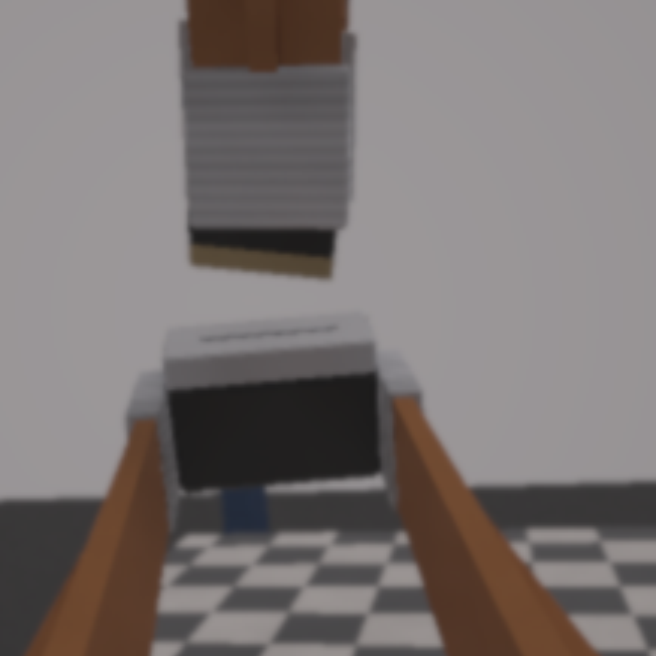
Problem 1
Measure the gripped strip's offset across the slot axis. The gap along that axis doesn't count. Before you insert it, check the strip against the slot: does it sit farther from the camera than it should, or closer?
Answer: Closer
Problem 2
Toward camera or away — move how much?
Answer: 5 mm away from the camera.
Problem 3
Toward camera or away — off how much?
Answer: 5 mm toward the camera.
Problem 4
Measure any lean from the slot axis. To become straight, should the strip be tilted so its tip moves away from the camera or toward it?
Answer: It should be tilted so its tip moves toward the camera.
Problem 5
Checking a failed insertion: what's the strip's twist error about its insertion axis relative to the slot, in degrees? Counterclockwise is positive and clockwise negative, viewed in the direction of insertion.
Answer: -10°
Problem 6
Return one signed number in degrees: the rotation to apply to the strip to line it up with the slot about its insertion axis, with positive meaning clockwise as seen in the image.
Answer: -10
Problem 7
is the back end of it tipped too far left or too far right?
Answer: right
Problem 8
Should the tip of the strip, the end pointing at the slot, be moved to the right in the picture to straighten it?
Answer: Yes
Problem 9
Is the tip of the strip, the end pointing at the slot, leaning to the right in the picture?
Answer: No
